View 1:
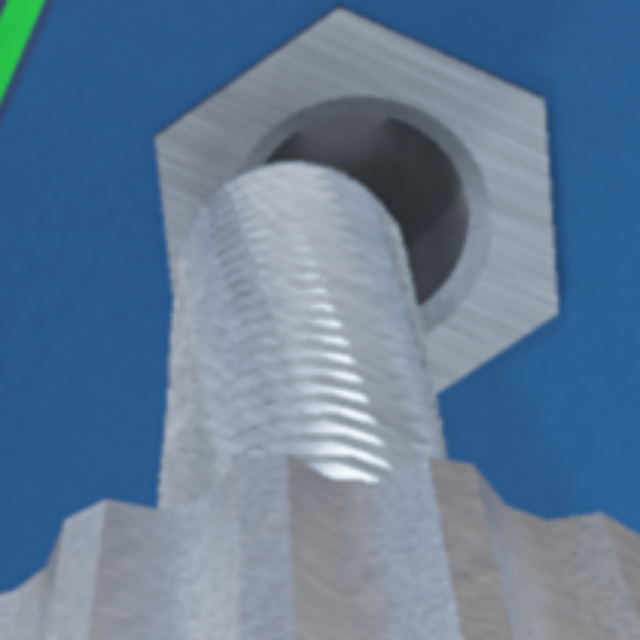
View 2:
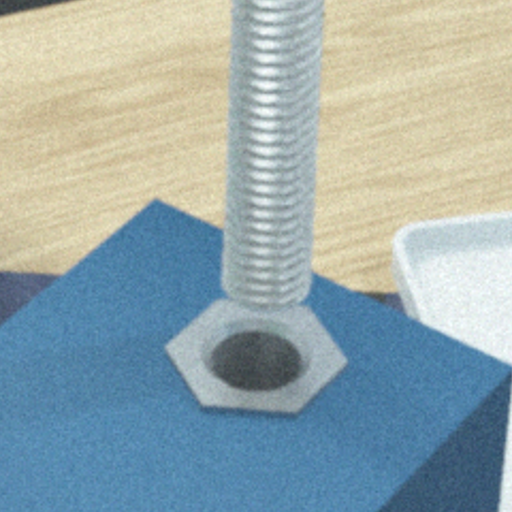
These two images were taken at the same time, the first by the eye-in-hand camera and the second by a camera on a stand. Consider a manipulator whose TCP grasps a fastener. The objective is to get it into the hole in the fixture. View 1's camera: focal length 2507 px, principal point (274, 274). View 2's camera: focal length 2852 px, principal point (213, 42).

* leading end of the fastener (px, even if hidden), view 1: (292, 267)
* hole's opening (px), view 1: (359, 226)
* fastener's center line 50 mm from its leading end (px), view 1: (306, 489)
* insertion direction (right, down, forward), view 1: [-0.01, -0.30, 0.95]
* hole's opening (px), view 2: (256, 354)
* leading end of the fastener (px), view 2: (266, 286)
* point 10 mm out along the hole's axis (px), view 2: (257, 320)
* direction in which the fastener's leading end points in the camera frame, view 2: [-0.02, 0.82, 0.58]
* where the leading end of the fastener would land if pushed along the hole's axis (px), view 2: (264, 336)
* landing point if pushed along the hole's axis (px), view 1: (289, 219)
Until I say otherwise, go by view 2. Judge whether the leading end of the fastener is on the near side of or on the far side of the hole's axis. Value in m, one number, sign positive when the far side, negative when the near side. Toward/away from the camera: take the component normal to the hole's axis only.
+0.0062
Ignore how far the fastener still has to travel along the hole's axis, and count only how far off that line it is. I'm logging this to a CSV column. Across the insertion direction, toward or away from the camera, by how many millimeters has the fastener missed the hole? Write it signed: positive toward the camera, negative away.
-6.2
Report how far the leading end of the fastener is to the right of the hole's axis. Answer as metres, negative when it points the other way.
+0.0017
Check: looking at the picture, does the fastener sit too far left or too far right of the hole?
Too far right
